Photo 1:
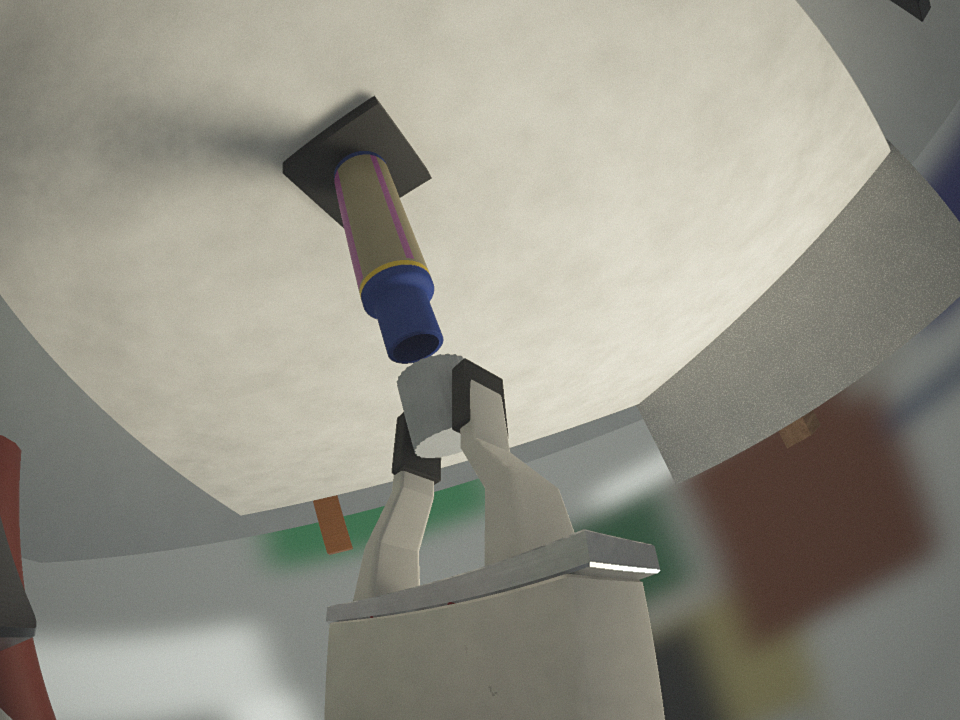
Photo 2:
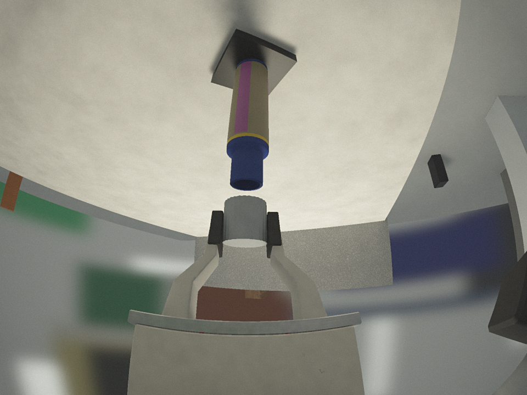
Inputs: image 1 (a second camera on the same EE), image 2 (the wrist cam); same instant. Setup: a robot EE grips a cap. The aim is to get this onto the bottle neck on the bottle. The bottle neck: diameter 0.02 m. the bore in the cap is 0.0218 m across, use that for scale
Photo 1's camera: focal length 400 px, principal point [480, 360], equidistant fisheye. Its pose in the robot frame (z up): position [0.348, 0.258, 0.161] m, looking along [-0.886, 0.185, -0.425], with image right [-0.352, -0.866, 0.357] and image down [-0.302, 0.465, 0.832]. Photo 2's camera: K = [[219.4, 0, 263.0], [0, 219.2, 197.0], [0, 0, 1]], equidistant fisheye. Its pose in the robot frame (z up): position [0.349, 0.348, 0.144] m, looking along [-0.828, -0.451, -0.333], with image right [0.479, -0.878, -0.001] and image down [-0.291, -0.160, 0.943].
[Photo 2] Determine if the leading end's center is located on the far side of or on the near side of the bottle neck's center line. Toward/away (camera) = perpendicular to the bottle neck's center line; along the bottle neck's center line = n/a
far side
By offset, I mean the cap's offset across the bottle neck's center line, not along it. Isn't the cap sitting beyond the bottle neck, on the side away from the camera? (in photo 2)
Yes
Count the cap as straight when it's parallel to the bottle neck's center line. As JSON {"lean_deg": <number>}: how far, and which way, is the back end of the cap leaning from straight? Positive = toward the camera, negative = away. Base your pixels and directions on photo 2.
{"lean_deg": 4}
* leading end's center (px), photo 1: [433, 375]
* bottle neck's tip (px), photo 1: [416, 348]
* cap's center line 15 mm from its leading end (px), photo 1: [446, 415]
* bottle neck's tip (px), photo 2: [246, 185]
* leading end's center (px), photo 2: [245, 203]
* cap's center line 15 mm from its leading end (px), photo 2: [245, 227]
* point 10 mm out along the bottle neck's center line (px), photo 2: [245, 201]
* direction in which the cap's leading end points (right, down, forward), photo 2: [-0.01, -0.92, 0.40]
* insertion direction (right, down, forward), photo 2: [0.00, -0.94, 0.33]
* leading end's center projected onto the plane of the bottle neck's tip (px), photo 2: [245, 187]
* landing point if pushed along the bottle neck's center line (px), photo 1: [424, 349]
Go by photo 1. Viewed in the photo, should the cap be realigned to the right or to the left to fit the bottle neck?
Left
